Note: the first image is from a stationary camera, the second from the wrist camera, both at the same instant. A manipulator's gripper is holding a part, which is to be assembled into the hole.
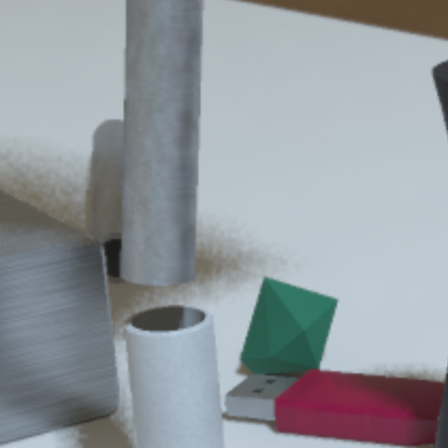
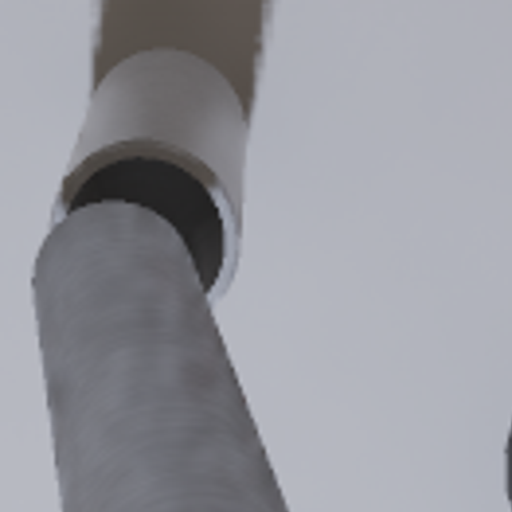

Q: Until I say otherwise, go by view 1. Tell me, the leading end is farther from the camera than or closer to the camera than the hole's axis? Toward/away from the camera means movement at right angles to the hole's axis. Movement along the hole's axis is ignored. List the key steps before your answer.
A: View 1: leading end at (157, 276), hole at (168, 319)
View 2: leading end at (114, 286), hole at (144, 241)
Let g be the gap along the axis, d the offset away from view 1's camera, and s the offset to the right in view 1
s ≈ -1.1 mm
In view 1 it looks 7.2 mm out along the axis: 0.95 g + 0.32 d = 7.2
In view 2 it looks 3.6 mm out along the axis: 0.26 g - 0.93 d + 0.27 s = 3.6
Solving: g = 8.2 mm, d = -1.9 mm
=> closer
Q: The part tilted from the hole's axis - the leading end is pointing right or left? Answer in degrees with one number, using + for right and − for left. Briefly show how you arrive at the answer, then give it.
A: Leading end at (157, 276)
30 mm back along its center line: (162, 98)
If it were straight, that would be at (140, 101)
The difference has a component of 22.1 px right
At about 6.16 px/mm, that's 22.1 / 6.16 = 3.6 mm
Its tail end leans asin(3.6 / 30) = 7° that way, so its leading end points left
=> -7
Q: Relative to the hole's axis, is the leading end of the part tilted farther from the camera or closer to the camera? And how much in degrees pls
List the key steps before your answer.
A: Leading end at (157, 276)
30 mm back along its center line: (162, 98)
If it were straight, that would be at (140, 101)
The difference has a component of 3.1 px farther from the camera
At about 1.39 px/mm, that's 3.1 / 1.39 = 2.2 mm
Its tail end leans asin(2.2 / 30) = 4° that way, so its leading end points closer to the camera
=> closer, 4 deg
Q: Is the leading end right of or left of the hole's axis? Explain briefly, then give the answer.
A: Leading end at (157, 276), hole at (168, 319)
Gap along the axis ≈ 8.2 mm
Pushed straight in, it lands at (162, 323)
Its miss has a component of 6.4 px left
Scale that way ≈ 5.94 px/mm
Offset = 6.4 / 5.94 = 1.1 mm
=> left
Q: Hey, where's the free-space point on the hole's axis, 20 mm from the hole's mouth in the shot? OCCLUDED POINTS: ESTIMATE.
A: (157, 205)
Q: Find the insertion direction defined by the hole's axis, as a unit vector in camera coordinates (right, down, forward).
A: [0.06, 0.93, 0.35]
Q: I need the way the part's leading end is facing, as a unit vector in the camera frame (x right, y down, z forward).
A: [-0.05, 0.96, 0.27]
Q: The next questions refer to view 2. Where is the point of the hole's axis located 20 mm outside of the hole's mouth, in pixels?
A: (128, 318)
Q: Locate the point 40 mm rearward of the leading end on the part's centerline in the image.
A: (163, 476)
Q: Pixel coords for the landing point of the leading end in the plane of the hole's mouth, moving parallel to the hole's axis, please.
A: (121, 256)
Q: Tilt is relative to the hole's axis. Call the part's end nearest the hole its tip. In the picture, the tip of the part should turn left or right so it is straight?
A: right
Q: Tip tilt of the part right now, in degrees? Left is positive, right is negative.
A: +8°
